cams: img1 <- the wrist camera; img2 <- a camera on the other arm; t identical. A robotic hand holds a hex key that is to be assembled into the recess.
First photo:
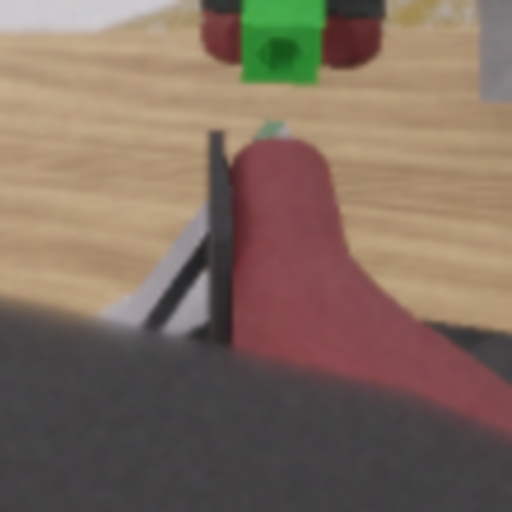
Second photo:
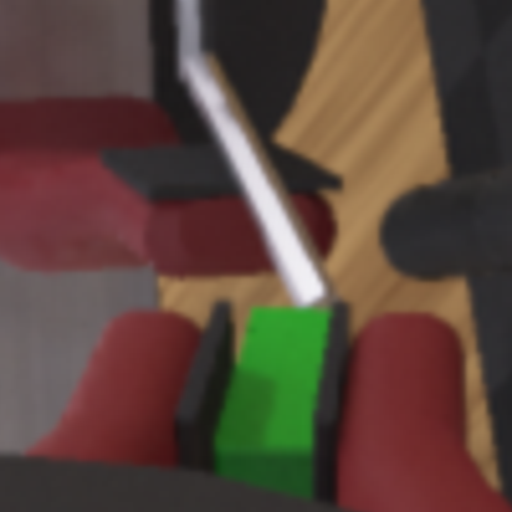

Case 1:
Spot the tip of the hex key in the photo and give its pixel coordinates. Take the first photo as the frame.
[275, 136]
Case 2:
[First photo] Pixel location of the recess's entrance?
[280, 55]
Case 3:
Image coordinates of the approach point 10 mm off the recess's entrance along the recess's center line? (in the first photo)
[275, 134]
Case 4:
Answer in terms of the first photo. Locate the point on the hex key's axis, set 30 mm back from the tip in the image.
[159, 296]
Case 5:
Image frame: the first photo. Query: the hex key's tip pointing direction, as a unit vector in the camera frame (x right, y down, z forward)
[0.33, -0.43, 0.84]
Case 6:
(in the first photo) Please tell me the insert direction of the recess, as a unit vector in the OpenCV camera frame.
[0.11, -0.70, 0.70]
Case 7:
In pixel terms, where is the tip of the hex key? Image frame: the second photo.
[324, 312]
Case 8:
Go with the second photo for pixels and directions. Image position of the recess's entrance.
[297, 353]
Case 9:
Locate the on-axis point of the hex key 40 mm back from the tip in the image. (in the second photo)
[204, 77]
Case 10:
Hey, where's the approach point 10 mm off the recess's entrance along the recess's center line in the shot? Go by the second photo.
[306, 306]
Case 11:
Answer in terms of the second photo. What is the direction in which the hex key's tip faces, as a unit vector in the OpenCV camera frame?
[0.27, 0.58, -0.77]
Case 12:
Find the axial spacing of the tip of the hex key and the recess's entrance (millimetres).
9 mm
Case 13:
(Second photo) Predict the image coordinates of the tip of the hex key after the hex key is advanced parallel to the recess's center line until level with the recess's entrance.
[316, 353]
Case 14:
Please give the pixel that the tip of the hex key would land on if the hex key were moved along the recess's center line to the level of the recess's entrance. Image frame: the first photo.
[279, 68]
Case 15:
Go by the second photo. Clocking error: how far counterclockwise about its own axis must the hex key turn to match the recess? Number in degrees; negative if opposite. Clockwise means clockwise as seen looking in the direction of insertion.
0
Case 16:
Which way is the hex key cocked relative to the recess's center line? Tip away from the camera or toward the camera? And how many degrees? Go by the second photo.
away, 9°
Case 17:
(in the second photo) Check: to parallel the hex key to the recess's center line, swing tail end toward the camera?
no
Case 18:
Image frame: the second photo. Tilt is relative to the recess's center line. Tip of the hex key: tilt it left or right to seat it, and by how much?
Left by 20°
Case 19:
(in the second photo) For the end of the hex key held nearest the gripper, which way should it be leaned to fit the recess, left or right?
right
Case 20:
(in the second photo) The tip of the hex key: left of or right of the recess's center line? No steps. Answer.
right
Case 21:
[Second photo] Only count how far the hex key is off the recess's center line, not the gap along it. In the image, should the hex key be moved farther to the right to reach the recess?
No
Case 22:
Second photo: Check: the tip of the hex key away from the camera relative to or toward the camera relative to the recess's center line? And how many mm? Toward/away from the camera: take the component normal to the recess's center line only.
0 mm
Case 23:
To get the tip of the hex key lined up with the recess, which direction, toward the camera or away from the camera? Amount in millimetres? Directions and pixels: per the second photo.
0 mm
